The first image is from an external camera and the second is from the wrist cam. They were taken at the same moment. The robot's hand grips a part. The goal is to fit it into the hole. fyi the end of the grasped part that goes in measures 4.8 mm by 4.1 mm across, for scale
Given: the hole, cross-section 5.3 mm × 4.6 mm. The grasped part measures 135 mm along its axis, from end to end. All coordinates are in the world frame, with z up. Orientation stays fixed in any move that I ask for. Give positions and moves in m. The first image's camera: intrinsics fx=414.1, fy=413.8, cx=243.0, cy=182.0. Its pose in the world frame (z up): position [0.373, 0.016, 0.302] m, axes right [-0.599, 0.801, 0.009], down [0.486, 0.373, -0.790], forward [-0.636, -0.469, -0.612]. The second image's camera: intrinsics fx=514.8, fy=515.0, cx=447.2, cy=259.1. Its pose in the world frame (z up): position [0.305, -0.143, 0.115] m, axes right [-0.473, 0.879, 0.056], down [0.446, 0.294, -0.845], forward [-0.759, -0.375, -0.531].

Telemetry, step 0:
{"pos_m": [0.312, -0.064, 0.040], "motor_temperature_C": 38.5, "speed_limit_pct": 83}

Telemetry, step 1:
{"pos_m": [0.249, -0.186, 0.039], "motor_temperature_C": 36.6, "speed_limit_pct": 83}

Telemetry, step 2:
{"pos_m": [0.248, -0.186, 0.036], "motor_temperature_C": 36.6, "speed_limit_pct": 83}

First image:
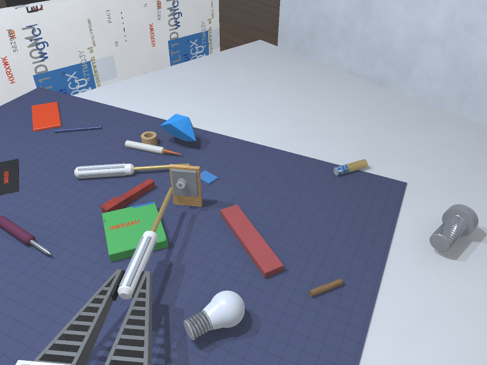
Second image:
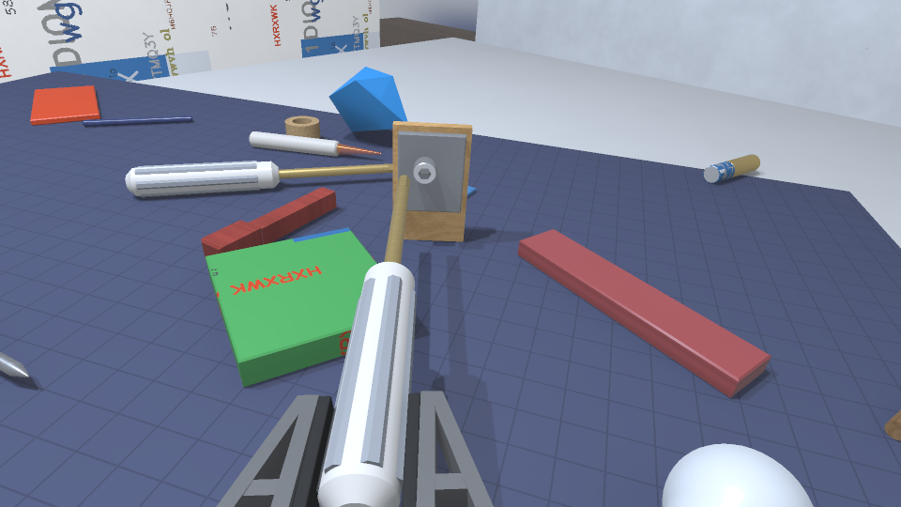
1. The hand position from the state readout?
[0.248, -0.186, 0.036]
